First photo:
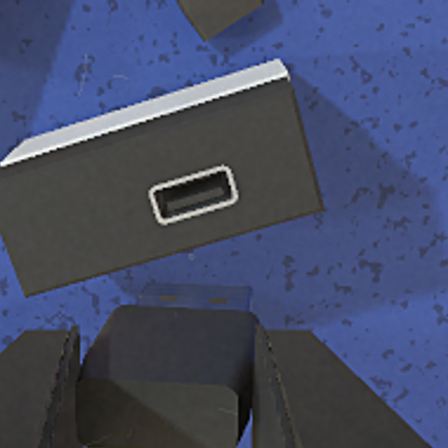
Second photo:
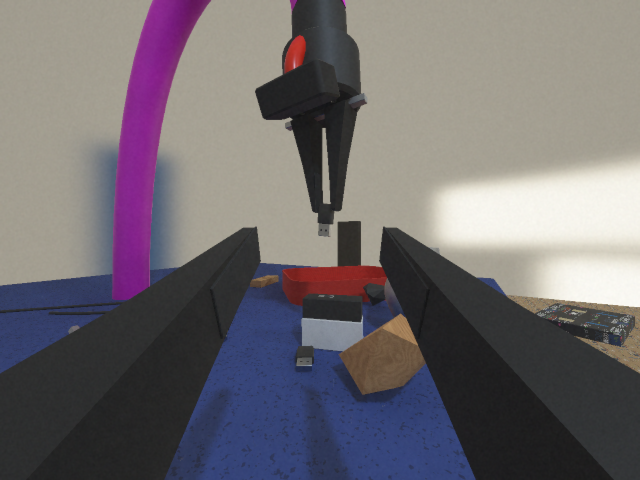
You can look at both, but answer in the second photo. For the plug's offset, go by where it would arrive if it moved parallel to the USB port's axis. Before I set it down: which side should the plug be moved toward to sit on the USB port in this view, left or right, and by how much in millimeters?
Right, 2 millimeters

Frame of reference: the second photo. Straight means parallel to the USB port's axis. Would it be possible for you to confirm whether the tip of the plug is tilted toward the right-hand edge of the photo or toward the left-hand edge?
It is tilted toward the left-hand edge.

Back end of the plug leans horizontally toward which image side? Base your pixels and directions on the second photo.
Right

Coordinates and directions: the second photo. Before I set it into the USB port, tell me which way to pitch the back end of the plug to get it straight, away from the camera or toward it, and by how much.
Away from the camera by 3°
